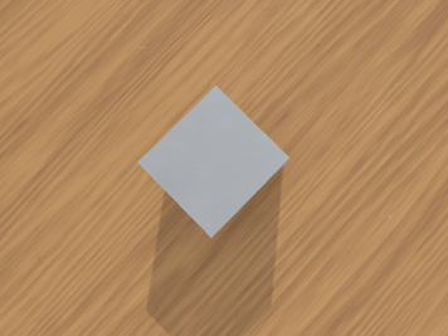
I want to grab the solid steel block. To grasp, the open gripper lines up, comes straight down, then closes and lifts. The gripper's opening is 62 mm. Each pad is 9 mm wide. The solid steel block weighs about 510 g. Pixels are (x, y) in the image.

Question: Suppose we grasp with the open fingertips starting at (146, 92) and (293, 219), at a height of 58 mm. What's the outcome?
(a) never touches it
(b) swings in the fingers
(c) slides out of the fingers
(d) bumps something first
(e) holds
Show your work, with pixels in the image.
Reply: Way in: clear.
Between the pads: nothing. They close 7 mm short of it.
Answer: a
